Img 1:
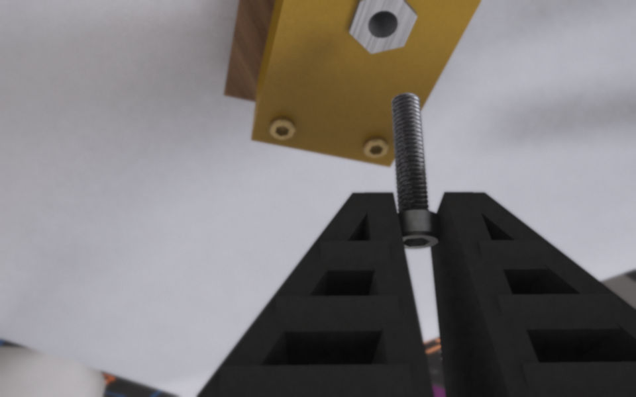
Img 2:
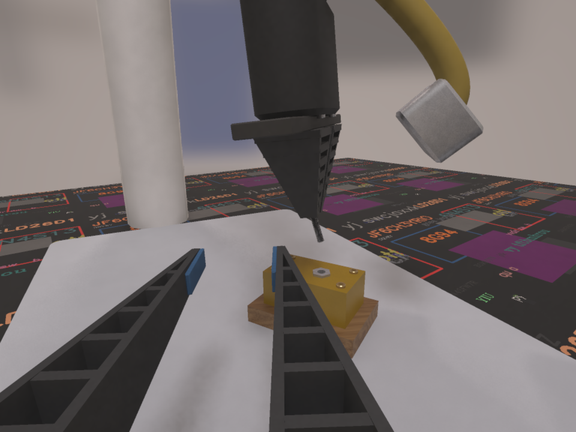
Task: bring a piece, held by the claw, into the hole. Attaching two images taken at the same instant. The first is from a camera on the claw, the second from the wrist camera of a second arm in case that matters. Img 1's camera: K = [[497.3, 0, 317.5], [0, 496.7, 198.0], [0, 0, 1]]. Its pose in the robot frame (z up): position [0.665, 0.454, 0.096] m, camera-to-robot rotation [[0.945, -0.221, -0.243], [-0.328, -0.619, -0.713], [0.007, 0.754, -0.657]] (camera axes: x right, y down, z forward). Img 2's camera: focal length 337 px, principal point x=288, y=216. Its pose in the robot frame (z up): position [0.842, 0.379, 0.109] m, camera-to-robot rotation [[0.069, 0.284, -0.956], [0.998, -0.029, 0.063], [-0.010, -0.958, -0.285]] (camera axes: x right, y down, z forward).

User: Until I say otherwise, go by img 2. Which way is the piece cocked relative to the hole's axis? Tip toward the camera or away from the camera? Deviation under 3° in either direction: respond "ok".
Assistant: toward
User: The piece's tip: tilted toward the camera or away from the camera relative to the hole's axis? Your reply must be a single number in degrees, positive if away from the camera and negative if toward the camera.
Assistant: -4
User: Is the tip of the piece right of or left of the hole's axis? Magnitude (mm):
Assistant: left, 1 mm
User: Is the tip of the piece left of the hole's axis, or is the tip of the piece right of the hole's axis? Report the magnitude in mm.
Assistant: left, 1 mm
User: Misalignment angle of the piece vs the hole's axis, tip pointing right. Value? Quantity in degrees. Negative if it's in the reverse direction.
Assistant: 17
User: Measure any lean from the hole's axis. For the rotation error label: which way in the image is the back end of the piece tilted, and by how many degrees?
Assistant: Left, 17°
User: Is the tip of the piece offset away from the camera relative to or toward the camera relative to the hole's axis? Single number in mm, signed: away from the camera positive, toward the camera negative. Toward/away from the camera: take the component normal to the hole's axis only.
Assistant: -1
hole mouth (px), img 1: x=382, y=24
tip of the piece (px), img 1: x=405, y=100
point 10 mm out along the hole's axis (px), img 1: x=389, y=59
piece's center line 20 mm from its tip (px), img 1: x=415, y=235
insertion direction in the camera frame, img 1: [-0.01, -0.75, 0.66]
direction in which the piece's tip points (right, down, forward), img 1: [0.01, -0.92, 0.40]
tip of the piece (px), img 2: x=321, y=241
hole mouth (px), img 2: x=321, y=271
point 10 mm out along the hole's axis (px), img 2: x=321, y=256
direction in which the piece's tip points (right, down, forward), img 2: [0.30, 0.94, 0.18]
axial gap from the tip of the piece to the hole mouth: 20 mm
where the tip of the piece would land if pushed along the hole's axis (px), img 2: x=320, y=272
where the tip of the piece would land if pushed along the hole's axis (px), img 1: x=390, y=26
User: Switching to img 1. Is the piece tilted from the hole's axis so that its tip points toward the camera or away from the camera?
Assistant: toward
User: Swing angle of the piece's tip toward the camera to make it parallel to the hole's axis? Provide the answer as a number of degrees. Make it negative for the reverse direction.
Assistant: -17
